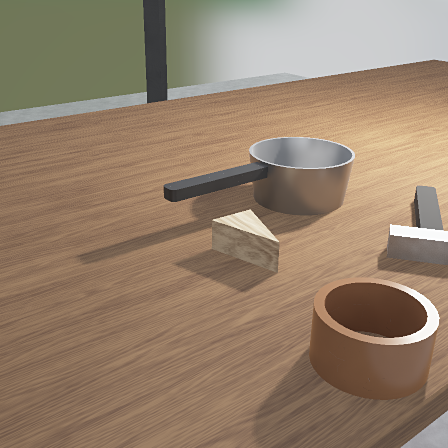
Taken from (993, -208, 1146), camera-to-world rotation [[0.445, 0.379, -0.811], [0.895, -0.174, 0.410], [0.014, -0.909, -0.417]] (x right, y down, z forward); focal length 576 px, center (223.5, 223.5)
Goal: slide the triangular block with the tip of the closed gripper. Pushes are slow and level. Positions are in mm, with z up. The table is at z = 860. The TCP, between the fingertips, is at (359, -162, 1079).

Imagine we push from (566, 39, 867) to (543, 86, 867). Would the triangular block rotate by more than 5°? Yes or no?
Yes
